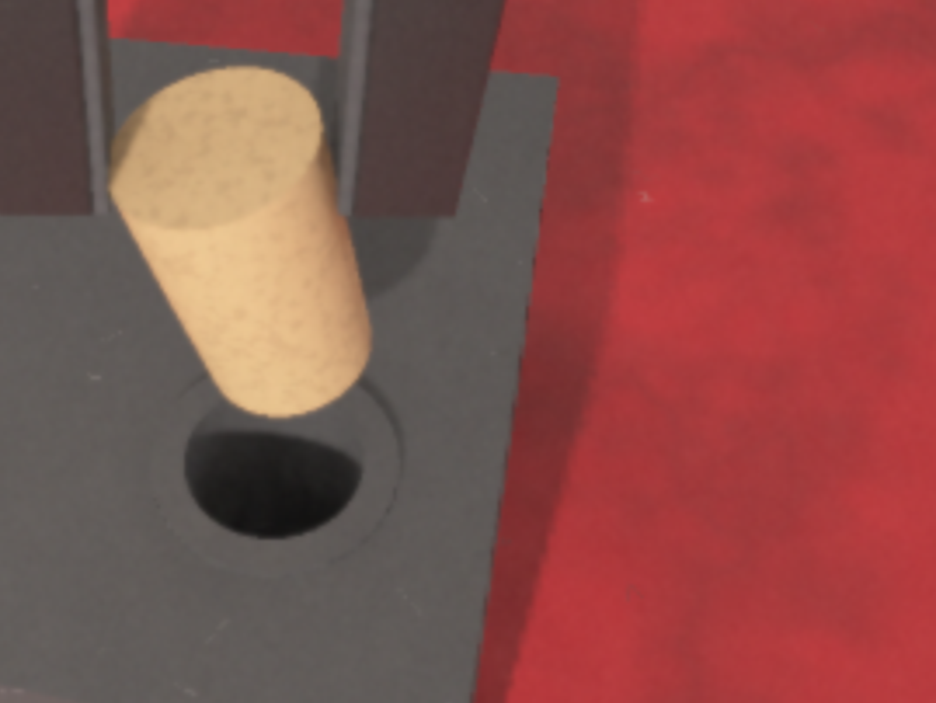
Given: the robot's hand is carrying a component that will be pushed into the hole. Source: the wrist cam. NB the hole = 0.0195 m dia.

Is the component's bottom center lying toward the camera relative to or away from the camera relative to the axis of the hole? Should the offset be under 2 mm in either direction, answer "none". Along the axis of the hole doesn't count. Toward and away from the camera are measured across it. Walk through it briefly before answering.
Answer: Bottom at (289, 346), hole at (272, 459)
Gap along the axis ≈ 10.9 mm
Pushed straight in, it lands at (295, 405)
Its miss has a component of 51.5 px away from the camera
Scale that way ≈ 7.67 px/mm
Offset = 51.5 / 7.67 = 6.7 mm
Final answer: away
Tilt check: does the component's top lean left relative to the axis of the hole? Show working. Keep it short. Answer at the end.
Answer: Bottom at (289, 346)
30 mm back along its center line: (213, 150)
If it were straight, that would be at (271, 142)
The difference has a component of 59.1 px left
At about 11.3 px/mm, that's 59.1 / 11.3 = 5.2 mm
Its top leans asin(5.2 / 30) = 10° that way, so its bottom points right
Final answer: yes
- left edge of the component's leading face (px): (211, 362)
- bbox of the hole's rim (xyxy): [184, 386, 363, 539]
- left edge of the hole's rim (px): (183, 467)
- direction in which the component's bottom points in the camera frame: [0.30, 0.62, 0.72]
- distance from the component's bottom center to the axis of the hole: 7.4 mm
